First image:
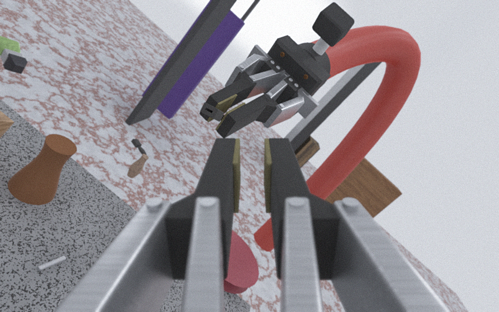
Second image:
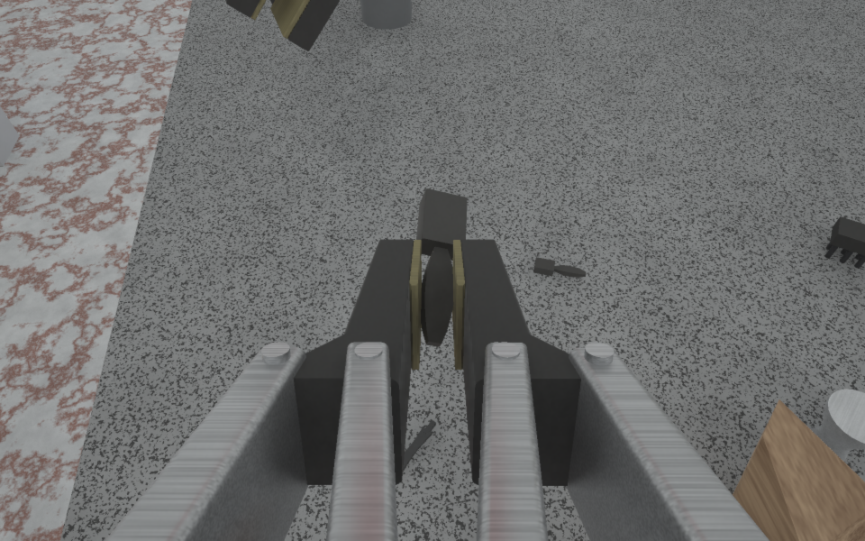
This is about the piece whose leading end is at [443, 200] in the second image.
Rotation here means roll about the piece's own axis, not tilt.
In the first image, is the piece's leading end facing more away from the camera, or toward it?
Toward
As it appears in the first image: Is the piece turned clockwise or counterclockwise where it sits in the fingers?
Counterclockwise
